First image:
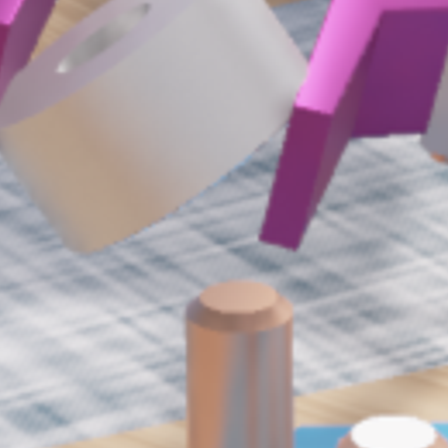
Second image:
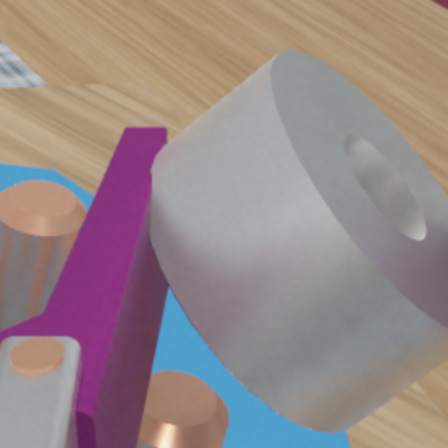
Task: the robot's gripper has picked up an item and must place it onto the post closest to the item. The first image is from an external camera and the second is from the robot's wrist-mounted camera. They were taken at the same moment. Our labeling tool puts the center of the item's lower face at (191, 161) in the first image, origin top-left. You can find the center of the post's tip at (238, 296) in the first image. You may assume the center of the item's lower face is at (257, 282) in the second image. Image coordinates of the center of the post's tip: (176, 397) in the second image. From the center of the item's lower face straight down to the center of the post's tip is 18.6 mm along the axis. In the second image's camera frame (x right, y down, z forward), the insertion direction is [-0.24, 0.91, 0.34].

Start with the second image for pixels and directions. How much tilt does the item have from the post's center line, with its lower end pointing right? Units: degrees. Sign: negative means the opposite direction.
-35
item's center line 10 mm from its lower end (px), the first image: (147, 99)
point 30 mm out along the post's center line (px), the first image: (236, 80)
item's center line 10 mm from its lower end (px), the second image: (321, 235)
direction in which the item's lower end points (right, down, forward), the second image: [-0.75, 0.61, 0.25]
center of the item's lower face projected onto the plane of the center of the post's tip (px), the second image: (224, 407)
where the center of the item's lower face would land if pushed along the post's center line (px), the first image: (193, 294)
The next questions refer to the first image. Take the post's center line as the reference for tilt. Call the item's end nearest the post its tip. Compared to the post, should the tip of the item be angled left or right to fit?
Left.
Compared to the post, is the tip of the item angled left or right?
Right.
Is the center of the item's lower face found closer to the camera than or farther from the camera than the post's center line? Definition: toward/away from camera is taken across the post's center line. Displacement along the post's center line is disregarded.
farther
